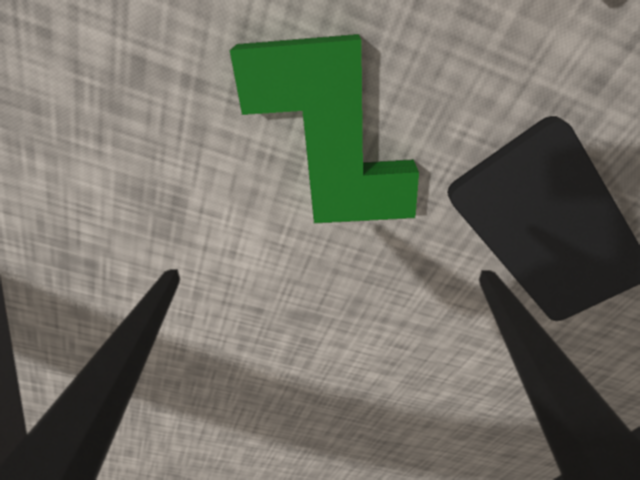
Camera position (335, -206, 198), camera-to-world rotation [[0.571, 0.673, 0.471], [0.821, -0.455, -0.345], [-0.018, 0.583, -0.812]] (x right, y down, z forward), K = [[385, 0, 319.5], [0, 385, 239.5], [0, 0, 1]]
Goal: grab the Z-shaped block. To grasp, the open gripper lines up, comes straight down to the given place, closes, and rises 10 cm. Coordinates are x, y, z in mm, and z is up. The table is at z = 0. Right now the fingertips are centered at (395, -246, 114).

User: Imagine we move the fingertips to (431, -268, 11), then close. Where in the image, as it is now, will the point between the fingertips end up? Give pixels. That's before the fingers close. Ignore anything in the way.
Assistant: (331, 211)

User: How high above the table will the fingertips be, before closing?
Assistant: 11 mm

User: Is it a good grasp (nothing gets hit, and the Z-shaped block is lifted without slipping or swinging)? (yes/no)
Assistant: no

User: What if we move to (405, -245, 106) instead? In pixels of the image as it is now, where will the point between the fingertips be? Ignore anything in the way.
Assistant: (347, 275)

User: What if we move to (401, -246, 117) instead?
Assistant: (340, 294)
